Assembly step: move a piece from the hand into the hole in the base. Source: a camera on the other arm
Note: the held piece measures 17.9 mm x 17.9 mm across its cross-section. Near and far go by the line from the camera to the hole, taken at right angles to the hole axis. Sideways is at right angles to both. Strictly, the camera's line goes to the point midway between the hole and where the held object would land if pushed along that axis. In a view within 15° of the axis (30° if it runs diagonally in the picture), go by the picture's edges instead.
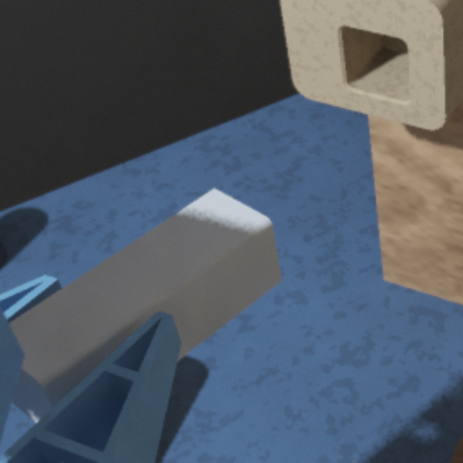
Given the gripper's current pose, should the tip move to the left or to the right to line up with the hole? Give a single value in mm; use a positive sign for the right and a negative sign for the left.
-3.5
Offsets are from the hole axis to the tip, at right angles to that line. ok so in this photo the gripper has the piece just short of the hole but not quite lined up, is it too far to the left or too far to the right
too far to the right
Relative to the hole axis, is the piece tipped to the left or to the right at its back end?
Left
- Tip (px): [247, 235]
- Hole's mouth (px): [374, 66]
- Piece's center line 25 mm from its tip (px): [153, 302]
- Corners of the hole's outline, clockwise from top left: [339, 26], [406, 41], [409, 104], [346, 88]
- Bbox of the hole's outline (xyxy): [339, 26, 409, 104]
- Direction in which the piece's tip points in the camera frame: [0.61, -0.53, 0.59]
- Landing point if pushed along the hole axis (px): [388, 72]
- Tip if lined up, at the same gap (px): [231, 228]
